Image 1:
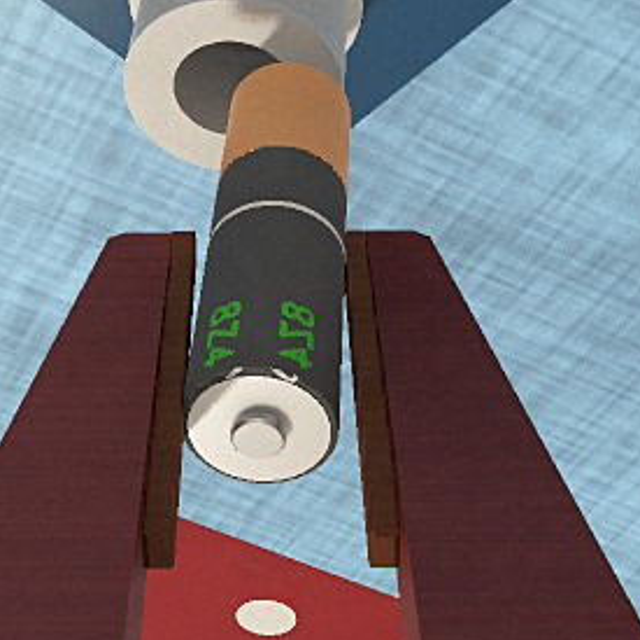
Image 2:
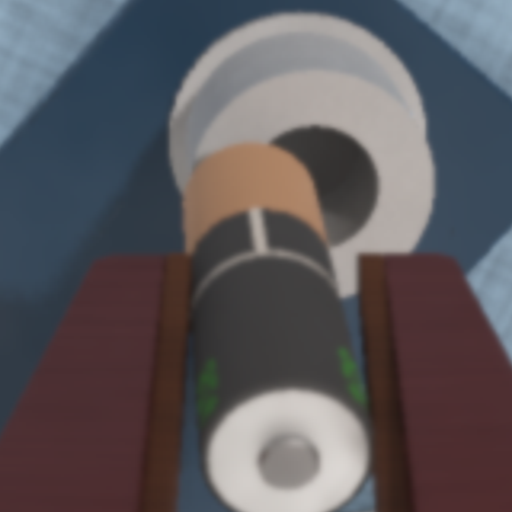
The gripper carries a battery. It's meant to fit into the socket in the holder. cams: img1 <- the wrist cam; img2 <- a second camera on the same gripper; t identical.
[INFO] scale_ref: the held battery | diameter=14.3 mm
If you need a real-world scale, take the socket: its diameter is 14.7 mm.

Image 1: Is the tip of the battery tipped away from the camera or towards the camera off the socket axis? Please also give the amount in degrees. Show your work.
If it were straight, the battery would be seen about 40° from end-on
It's seen about 35° from end-on
Its back end leans 40 - 35 = 5° towards the camera, so its tip points away from the camera
Final answer: away, 5°
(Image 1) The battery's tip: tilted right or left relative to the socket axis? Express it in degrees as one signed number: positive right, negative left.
1
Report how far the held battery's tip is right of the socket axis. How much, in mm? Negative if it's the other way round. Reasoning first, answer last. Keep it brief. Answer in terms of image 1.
Tip at (290, 110), socket at (233, 89)
Gap along the axis ≈ 3.6 mm
Pushed straight in, it lands at (292, 91)
Its miss has a component of 58.9 px right
Scale that way ≈ 8.22 px/mm
Offset = 58.9 / 8.22 = 7.2 mm
Final answer: 7.2
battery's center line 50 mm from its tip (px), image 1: (258, 429)
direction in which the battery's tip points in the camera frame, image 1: [0.08, -0.48, 0.88]
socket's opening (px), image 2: (312, 189)
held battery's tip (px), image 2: (249, 202)
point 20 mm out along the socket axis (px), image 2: (332, 254)
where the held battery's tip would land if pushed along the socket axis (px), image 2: (247, 191)
